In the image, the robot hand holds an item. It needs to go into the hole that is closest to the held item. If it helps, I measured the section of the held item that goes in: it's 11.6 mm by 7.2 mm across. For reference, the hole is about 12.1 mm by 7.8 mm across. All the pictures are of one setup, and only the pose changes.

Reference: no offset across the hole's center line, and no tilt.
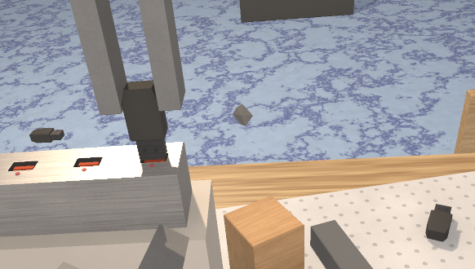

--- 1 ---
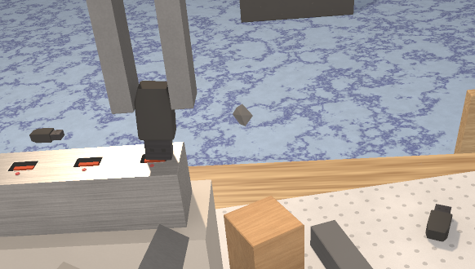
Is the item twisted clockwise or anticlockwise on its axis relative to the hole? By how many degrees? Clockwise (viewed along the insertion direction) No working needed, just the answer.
0°
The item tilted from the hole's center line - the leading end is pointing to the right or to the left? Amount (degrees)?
5° left
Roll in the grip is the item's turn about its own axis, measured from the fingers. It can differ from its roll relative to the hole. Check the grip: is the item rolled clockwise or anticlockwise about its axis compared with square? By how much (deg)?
0°
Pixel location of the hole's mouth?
(154, 157)

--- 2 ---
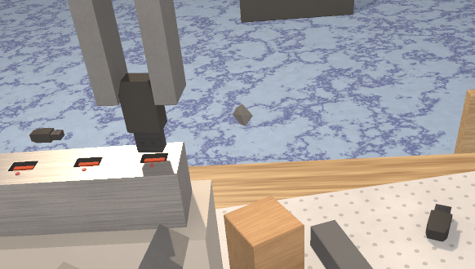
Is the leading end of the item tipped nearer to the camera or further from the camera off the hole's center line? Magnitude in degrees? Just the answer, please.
2° further
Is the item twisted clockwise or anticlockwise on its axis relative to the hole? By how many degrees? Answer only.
8° clockwise
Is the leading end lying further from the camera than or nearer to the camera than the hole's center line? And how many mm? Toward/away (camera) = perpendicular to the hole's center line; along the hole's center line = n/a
0 mm
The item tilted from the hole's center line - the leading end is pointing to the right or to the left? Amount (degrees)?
0°
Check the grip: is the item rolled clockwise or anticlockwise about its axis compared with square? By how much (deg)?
1° clockwise
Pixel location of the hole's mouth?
(154, 157)
